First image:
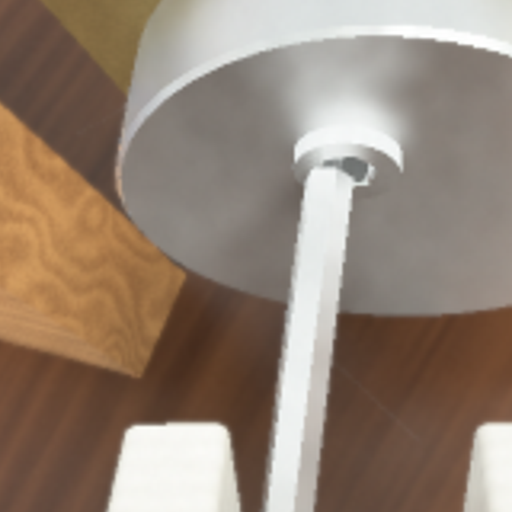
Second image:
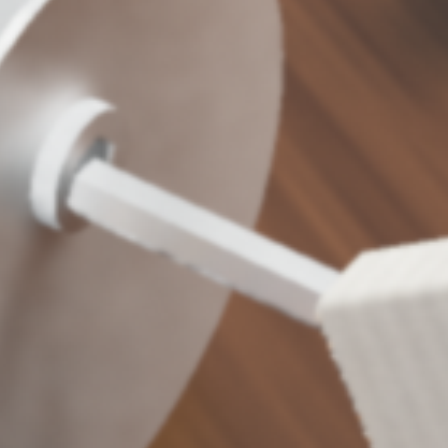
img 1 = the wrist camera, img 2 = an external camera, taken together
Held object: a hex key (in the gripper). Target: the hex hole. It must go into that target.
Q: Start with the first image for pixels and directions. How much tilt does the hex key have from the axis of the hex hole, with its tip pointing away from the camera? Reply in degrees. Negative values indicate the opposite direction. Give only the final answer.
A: -1.3
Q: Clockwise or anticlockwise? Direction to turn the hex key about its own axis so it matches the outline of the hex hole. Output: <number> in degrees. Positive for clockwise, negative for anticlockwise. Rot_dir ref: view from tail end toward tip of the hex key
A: -4.0
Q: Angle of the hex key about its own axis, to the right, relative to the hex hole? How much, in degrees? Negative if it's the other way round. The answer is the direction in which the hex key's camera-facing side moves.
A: 4.0
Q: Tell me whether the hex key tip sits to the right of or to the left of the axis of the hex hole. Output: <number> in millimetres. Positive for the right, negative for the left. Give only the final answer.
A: -1.4
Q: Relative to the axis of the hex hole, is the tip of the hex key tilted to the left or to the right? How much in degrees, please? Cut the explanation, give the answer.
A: right, 3.7 degrees
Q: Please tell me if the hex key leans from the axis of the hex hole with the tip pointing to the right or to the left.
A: right
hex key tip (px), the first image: [330, 177]
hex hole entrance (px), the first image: [347, 172]
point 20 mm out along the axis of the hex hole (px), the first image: [336, 388]
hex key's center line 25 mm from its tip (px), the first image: [293, 454]
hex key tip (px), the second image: [83, 185]
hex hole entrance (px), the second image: [92, 170]
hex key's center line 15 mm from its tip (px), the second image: [261, 269]
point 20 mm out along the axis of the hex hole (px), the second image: [342, 268]
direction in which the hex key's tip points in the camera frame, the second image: [-0.86, -0.31, 0.40]
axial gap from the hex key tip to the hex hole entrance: 0.3 mm
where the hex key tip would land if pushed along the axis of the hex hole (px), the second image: [80, 184]
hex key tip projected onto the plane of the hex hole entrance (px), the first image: [330, 174]
